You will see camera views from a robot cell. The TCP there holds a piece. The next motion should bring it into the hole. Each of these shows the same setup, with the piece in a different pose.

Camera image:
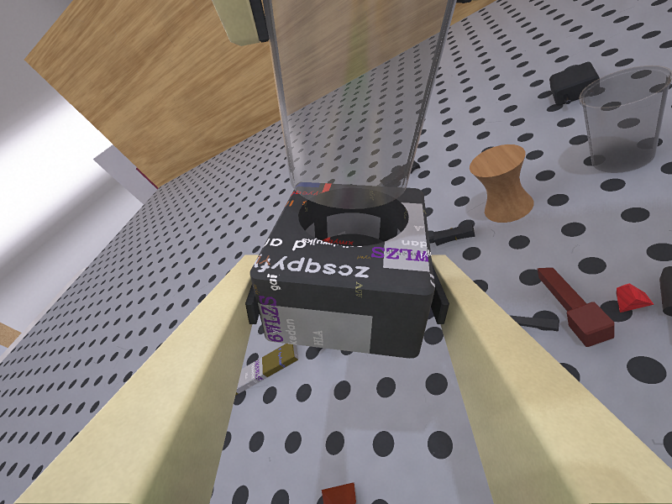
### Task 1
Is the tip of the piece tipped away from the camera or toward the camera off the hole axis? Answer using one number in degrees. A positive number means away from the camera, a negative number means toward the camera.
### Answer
+2
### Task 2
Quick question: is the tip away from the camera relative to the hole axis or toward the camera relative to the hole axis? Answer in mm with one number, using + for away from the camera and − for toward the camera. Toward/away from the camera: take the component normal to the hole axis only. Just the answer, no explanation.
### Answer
-5.6
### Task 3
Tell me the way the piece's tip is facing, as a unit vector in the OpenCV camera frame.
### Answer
[-0.03, 0.76, 0.65]

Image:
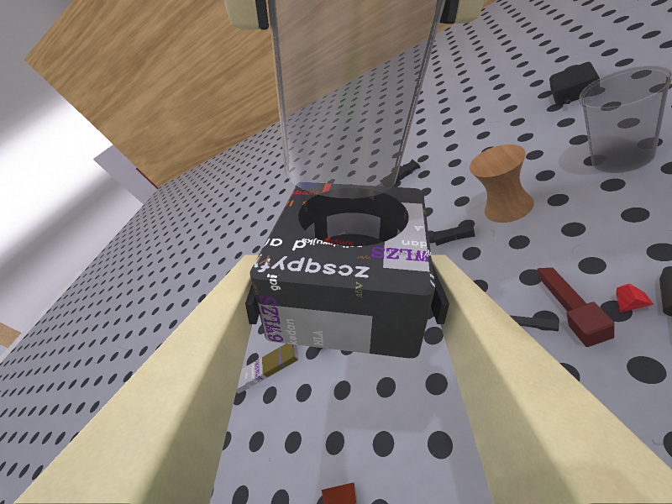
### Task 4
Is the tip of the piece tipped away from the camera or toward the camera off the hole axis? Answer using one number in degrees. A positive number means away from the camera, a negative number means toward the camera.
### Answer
-1
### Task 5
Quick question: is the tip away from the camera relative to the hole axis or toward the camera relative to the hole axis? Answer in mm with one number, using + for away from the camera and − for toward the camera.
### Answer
+0.7
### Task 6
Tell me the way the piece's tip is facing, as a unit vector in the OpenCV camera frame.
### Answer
[-0.07, 0.79, 0.61]

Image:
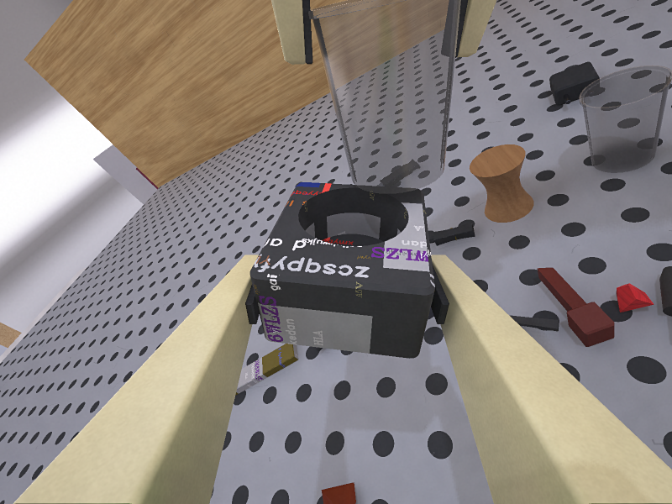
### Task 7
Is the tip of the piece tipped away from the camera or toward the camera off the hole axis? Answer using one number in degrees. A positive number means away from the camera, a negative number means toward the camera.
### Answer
+1
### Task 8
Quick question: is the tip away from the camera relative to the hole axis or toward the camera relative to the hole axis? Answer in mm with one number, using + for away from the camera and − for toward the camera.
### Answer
+27.1
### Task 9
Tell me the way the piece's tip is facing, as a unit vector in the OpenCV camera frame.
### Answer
[0.18, 0.77, 0.61]

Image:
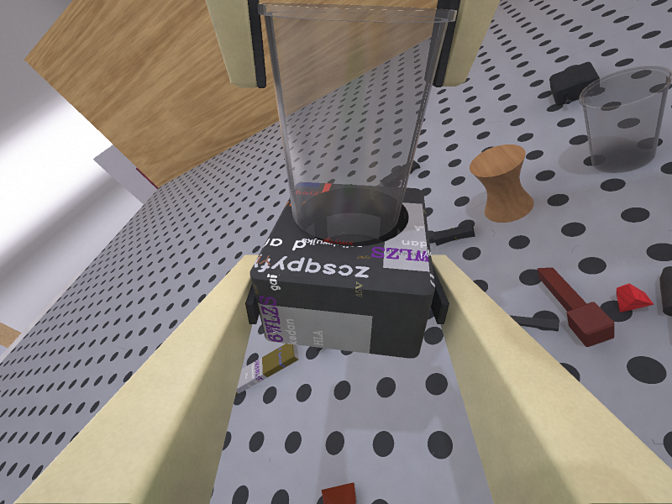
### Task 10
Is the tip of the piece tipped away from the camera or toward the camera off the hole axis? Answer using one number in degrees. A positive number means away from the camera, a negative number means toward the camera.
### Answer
0
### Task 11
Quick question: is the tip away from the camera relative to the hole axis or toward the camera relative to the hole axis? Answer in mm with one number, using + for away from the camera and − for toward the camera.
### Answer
-2.6
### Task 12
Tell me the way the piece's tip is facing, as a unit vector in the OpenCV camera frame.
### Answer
[-0.03, 0.79, 0.62]

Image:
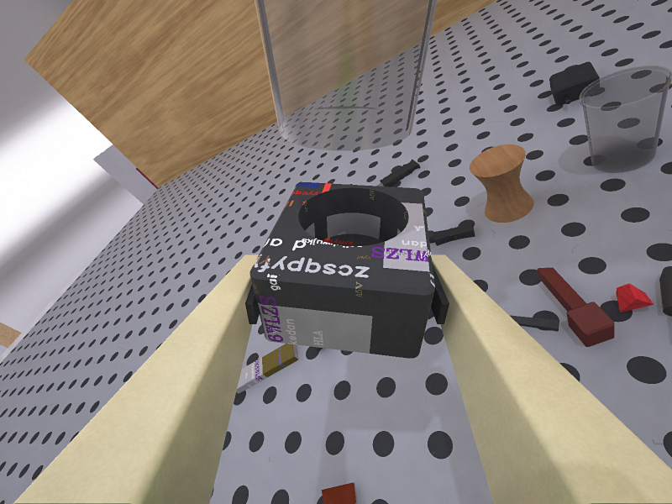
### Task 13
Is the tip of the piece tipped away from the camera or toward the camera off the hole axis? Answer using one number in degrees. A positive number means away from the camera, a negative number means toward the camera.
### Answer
0
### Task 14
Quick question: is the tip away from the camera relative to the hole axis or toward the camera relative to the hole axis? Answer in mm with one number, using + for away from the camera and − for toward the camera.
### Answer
-7.7
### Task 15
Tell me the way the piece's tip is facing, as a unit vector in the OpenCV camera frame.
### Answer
[0.02, 0.79, 0.62]

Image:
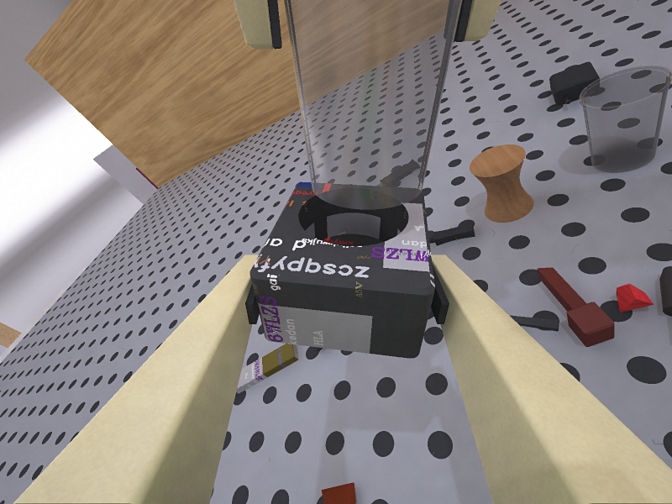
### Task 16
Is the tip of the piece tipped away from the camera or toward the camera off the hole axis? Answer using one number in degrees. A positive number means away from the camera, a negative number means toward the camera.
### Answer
-3
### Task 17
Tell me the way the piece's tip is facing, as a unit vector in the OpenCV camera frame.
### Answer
[0.03, 0.81, 0.58]

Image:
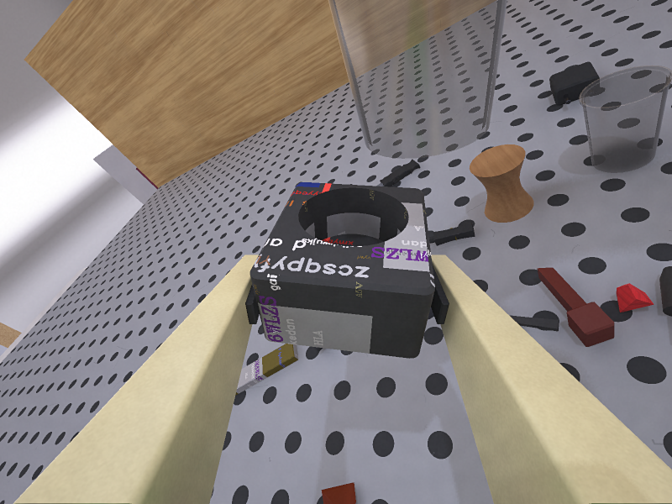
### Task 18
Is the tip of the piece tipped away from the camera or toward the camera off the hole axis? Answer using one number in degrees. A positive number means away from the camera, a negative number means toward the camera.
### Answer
+4
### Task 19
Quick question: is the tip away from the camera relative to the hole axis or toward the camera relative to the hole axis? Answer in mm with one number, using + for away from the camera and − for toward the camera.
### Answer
+5.1
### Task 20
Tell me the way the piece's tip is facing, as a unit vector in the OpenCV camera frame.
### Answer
[0.23, 0.74, 0.63]
